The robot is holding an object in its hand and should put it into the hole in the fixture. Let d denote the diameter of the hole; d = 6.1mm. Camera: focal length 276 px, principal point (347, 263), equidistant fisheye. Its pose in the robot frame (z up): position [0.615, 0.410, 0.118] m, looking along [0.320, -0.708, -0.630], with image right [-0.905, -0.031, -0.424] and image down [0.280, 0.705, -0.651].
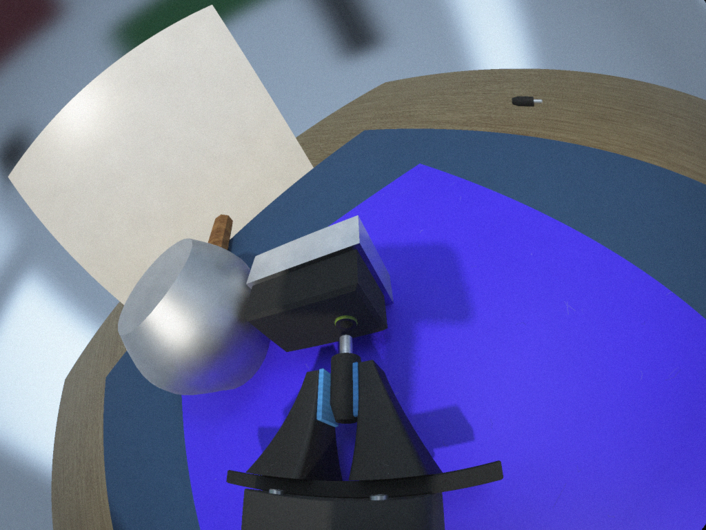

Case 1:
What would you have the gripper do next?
It's lined up and straight, so push it straight in.
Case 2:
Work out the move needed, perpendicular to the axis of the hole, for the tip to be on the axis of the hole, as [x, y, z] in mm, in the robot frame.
[0.0, 0.0, 0.0]
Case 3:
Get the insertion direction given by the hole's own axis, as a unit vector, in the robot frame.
[0.03, -1.00, 0.00]
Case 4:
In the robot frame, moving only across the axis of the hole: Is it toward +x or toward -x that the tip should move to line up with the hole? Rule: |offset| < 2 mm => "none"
none
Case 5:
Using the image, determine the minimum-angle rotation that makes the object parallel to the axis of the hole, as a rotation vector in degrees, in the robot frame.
[0, 0, 0]
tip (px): (346, 336)
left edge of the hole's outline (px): (339, 324)
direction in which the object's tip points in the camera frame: [-0.01, -0.69, 0.72]
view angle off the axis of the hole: 57 deg
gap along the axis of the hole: 0.0065 m
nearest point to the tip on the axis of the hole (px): (346, 336)
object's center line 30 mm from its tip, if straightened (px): (345, 403)
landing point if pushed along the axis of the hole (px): (346, 324)
